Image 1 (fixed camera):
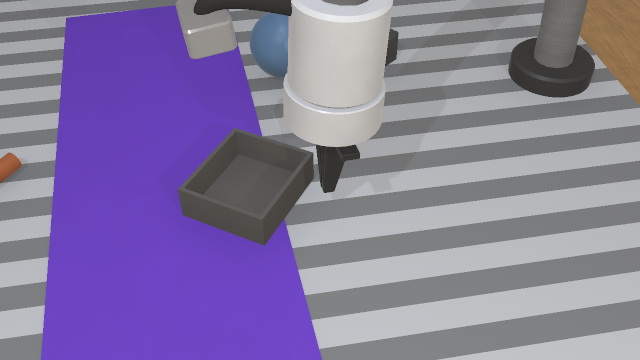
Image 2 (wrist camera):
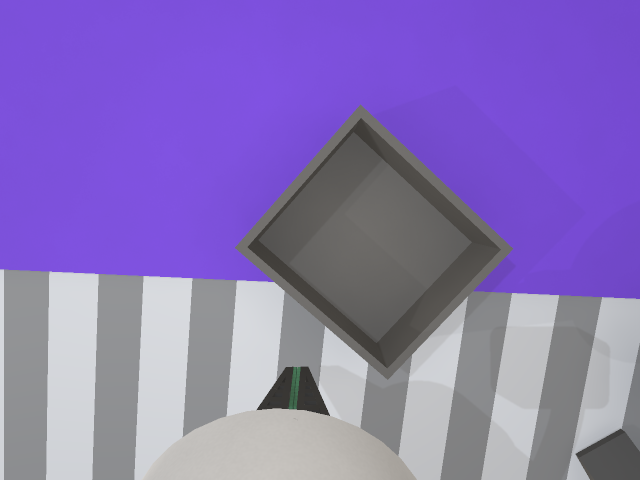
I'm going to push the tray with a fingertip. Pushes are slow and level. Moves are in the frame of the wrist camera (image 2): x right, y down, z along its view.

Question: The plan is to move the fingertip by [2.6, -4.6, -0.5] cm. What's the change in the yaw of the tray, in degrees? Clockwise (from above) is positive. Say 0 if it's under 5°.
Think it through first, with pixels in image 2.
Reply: The push goes from [297, 375] to [350, 282].
In image 2, it goes mostly up.
The center of mass is at [367, 243]. Projected to the push's height, it's at [372, 246].
The push's line passes through the center of mass.
Pushing up, through the center of mass, slides it with almost no turn.
Answer: 0
